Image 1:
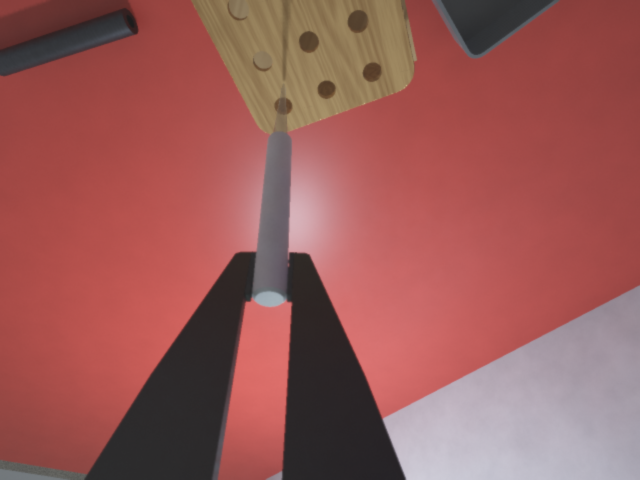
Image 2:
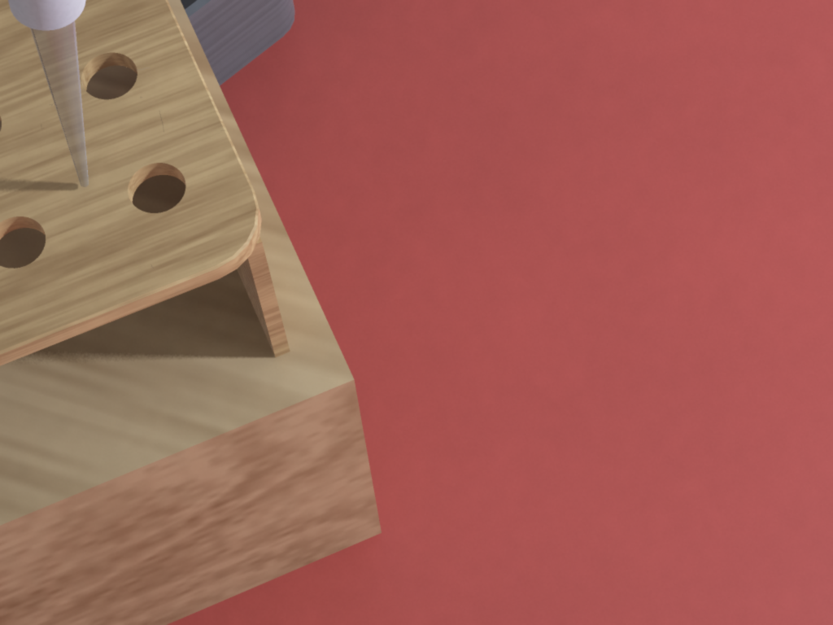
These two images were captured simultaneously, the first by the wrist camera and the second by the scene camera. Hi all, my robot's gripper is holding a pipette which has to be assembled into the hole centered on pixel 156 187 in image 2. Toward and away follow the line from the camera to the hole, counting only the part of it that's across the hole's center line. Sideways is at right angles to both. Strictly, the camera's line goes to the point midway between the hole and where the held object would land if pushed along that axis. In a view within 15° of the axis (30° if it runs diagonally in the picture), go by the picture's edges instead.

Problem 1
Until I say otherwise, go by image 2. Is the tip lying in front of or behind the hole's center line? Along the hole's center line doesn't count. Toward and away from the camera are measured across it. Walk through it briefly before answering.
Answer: Image 2: tip at (84, 183), hole at (156, 187)
Image 1: tip at (283, 84), hole at (283, 106)
Let g be the gap along the axis, d the offset away from image 2's camera, and s the offset to the right in image 2
s ≈ -10.8 mm
In image 2 it looks 4.5 mm out along the axis: 0.53 g + 0.85 d + 0.03 s = 4.5
In image 1 it looks -10.3 mm out along the axis: 0.42 g - 0.47 d + 0.78 s = -10.3
Solving: g = 1.1 mm, d = 5.0 mm
Final answer: behind
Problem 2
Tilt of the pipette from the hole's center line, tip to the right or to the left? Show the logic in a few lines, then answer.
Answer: Tip at (84, 183)
30 mm back along its center line: (63, 77)
If it were straight, that would be at (40, 81)
The difference has a component of 22.6 px to the right
At about 6.79 px/mm, that's 22.6 / 6.79 = 3.3 mm
Its rear end leans asin(3.3 / 30) = 6° that way, so its tip points to the left
Final answer: left
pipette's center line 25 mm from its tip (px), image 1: (281, 111)
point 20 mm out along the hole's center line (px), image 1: (281, 123)
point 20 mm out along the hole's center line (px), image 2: (133, 122)
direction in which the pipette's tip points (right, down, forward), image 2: [-0.07, 0.46, 0.89]
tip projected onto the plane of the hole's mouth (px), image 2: (86, 187)
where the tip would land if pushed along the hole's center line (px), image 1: (283, 83)
